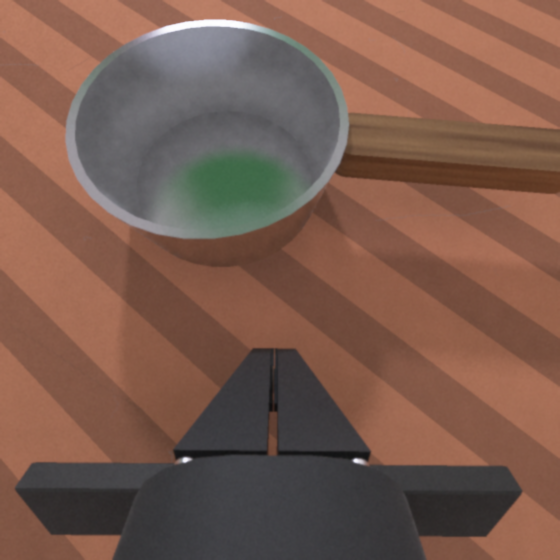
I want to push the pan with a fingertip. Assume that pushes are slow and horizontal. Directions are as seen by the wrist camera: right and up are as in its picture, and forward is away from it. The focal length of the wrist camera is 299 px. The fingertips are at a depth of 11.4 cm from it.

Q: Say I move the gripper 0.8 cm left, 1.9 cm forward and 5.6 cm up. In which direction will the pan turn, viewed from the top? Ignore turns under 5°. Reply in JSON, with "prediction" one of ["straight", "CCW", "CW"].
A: {"prediction": "straight"}

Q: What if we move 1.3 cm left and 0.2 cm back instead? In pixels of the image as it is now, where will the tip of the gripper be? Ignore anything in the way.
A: (239, 353)
